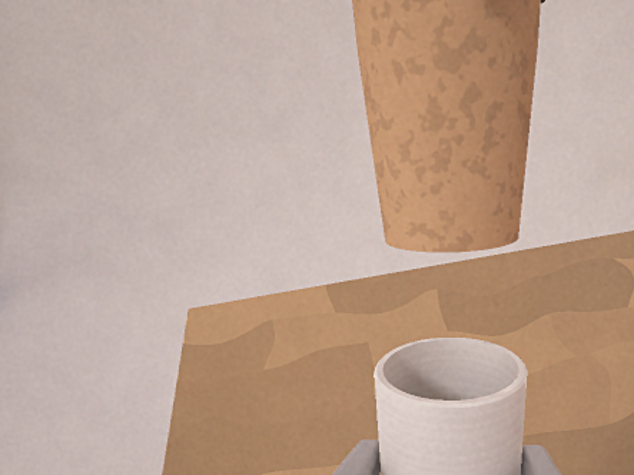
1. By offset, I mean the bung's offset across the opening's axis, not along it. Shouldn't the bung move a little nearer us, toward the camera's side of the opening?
No

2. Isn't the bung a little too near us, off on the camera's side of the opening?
Yes
